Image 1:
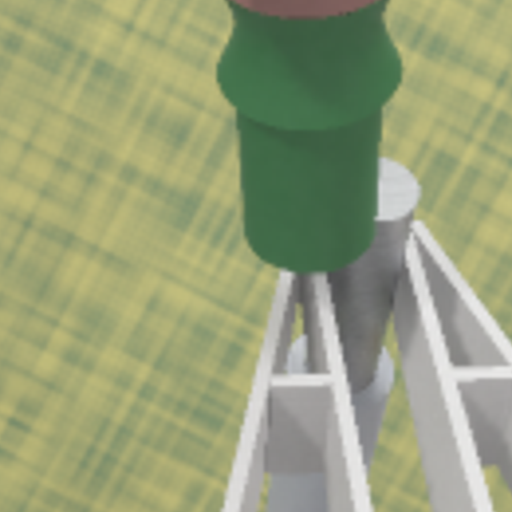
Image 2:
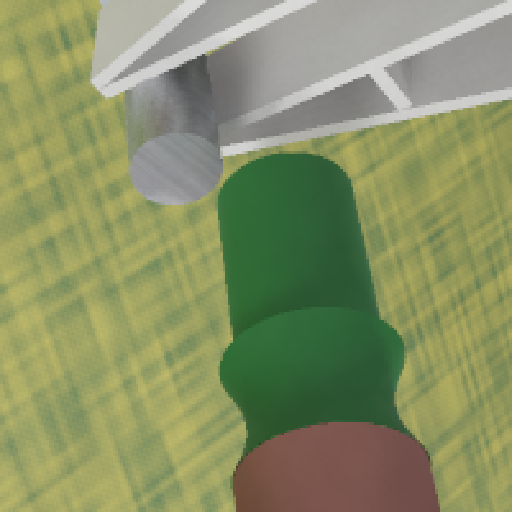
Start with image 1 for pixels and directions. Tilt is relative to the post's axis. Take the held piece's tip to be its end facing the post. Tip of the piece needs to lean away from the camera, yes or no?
Yes
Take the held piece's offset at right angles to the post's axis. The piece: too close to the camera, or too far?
Too close
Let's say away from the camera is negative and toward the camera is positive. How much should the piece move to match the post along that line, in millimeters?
-10.3 mm
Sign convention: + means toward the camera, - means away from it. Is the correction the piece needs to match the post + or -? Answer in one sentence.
The correction is -.
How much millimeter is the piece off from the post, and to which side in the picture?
7.0 mm to the left
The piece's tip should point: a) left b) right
a
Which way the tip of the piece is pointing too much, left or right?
It points too much to the right.
